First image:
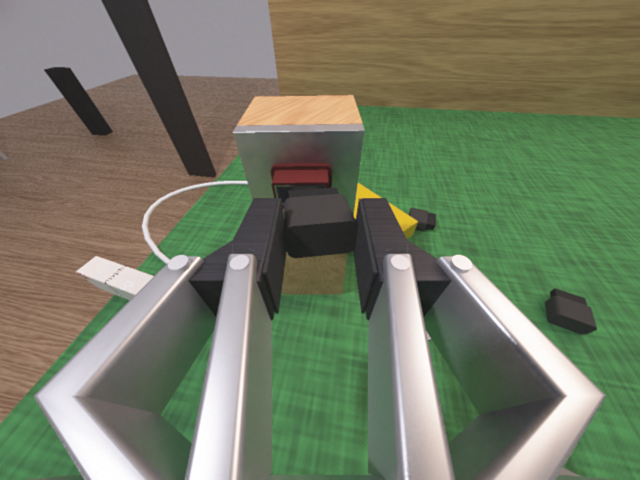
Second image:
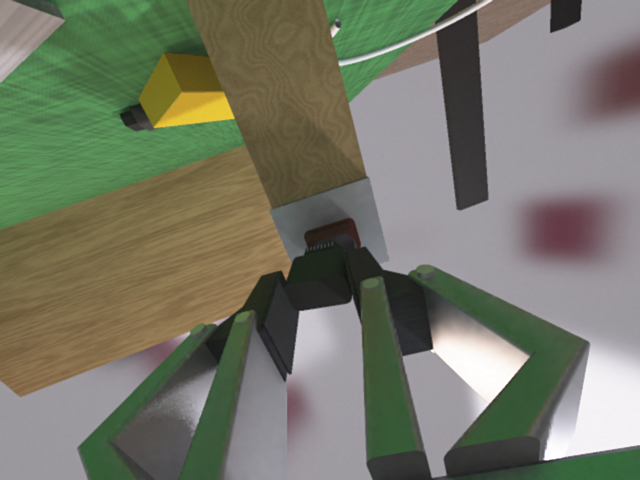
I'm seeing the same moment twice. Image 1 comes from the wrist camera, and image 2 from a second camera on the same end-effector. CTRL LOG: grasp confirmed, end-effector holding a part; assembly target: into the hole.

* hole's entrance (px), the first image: (301, 196)
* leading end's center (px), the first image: (313, 199)
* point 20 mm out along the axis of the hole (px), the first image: (298, 226)
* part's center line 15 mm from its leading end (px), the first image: (317, 217)
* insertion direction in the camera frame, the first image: [0.00, -0.74, 0.67]
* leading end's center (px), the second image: (323, 253)
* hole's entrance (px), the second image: (333, 248)
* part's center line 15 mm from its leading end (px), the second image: (320, 271)
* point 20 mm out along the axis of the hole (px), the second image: (336, 266)
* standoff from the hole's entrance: 2 mm
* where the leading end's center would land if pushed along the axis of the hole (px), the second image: (323, 251)
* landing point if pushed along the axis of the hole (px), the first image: (313, 196)
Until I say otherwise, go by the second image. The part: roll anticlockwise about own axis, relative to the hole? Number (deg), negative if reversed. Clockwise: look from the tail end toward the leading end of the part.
-0.8
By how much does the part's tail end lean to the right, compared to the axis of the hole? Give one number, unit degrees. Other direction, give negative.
-5.8
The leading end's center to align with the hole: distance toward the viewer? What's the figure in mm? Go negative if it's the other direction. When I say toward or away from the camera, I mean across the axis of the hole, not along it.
+1
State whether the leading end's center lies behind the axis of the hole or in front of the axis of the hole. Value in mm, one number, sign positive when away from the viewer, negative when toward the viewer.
+1
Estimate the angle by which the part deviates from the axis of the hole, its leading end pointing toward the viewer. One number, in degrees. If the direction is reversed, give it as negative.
+9.1
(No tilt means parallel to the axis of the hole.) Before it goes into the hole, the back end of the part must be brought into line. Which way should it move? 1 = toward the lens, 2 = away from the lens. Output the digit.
1
